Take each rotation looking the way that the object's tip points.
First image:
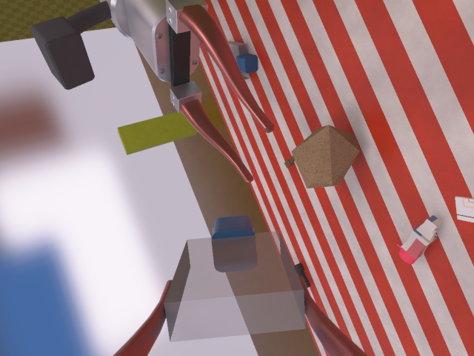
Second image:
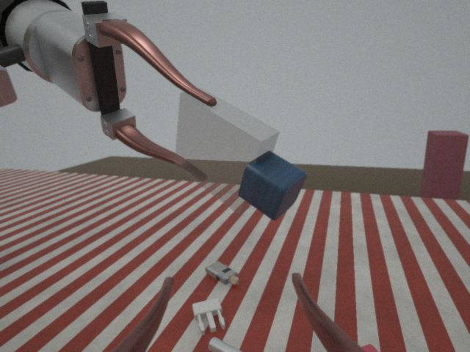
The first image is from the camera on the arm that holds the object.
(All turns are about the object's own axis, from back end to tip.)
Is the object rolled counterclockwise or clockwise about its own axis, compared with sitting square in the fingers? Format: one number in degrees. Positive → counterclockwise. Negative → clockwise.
4
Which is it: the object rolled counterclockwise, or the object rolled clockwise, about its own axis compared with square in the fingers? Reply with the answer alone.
counterclockwise
